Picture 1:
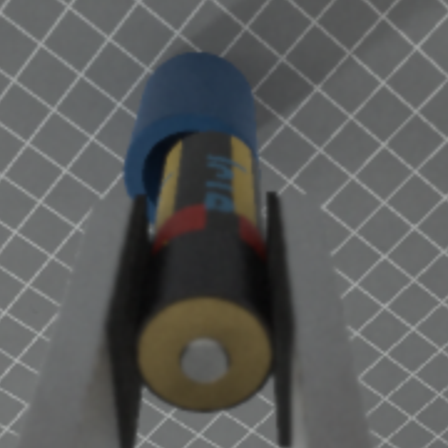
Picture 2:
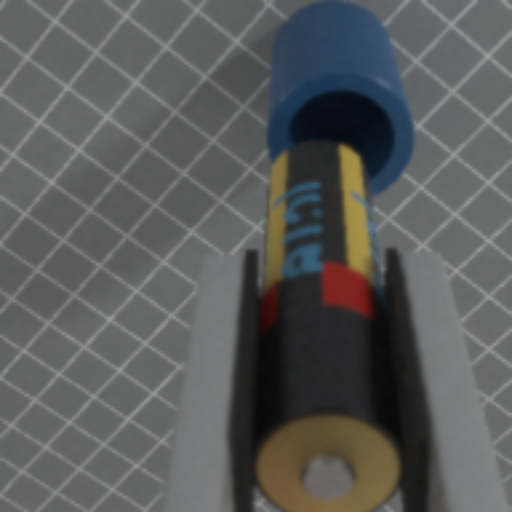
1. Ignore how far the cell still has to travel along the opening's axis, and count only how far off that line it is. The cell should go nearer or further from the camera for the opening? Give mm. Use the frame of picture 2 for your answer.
Nearer, 3.1 mm.
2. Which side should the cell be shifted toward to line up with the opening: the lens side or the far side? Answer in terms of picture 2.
the lens side
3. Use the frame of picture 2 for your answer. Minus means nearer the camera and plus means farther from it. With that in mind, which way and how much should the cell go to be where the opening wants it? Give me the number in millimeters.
-3.1 mm
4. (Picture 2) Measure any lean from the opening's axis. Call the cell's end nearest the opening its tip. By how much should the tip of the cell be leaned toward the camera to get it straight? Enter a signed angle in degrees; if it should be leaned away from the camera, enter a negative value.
-3°
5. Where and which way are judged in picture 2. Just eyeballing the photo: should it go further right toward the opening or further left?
It should go further right.
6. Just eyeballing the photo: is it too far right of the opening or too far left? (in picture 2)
It's too far left.
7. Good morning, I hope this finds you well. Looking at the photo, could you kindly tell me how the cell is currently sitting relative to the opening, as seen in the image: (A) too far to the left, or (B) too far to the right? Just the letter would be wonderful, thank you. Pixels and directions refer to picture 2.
A
